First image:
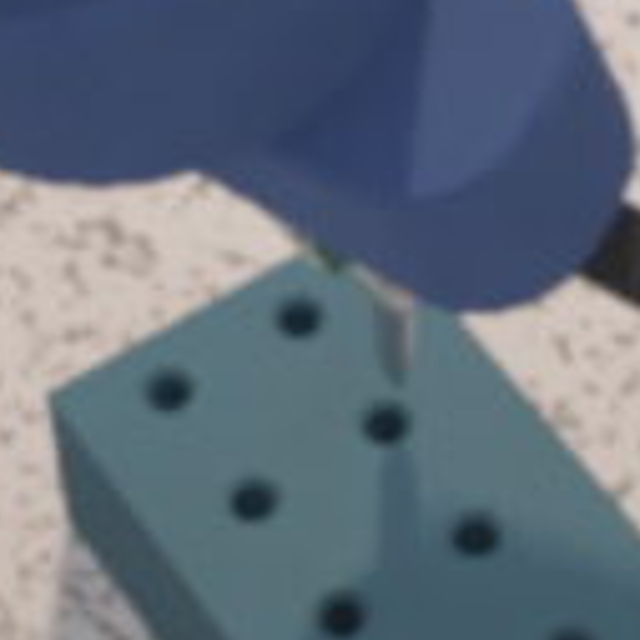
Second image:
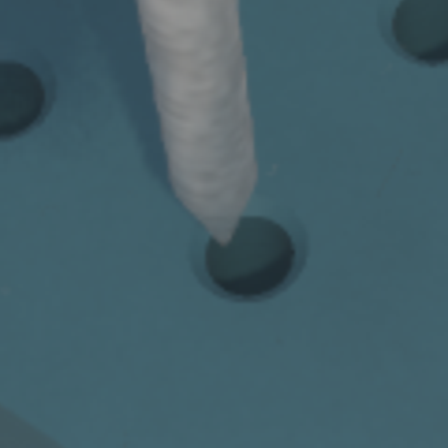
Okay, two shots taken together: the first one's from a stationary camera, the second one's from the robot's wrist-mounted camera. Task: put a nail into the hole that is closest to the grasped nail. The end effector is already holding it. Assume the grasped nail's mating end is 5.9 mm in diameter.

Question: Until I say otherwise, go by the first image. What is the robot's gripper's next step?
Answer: Move the nail 2 mm left and 2 mm closer to the camera. Then slide it straight in.
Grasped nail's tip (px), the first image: [397, 388]
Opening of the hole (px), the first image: [385, 423]
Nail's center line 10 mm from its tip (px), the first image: [395, 349]
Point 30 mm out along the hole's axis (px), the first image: [378, 307]
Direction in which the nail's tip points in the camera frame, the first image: [0.07, 0.70, 0.71]
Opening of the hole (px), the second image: [248, 248]
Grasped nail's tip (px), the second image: [224, 238]
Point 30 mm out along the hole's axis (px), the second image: [214, 13]
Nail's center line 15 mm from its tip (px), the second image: [206, 125]
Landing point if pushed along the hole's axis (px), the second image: [230, 280]
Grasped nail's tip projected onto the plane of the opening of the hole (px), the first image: [399, 412]
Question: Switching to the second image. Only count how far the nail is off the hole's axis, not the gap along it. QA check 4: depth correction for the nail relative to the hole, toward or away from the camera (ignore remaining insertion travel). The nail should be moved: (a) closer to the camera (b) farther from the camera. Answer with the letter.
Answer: b
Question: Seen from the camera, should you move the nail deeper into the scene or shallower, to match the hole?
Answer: Deeper
